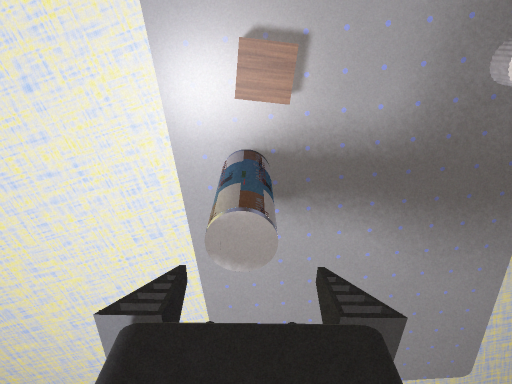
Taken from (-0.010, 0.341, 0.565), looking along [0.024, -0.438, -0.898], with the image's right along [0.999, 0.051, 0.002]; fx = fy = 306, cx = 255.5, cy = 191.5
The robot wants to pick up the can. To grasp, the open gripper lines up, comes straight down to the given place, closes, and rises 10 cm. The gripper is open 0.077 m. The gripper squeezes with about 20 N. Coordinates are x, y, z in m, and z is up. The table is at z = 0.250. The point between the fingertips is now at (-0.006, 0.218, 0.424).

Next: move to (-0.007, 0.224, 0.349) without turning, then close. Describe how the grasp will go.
It's held firmly, and lifts cleanly.

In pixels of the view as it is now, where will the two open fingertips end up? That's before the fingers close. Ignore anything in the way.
(204, 203) and (300, 204)

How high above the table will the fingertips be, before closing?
0.099 m

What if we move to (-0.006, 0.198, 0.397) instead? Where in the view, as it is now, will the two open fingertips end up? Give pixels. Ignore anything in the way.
(196, 269) and (306, 271)

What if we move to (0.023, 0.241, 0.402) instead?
(239, 222) and (362, 224)

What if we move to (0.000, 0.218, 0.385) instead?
(206, 236) and (315, 237)

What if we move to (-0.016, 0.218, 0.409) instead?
(176, 256) and (297, 258)

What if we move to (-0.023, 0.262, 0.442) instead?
(137, 224) and (300, 226)

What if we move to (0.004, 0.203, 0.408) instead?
(208, 274) and (324, 275)

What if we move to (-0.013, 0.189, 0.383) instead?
(190, 266) and (292, 267)
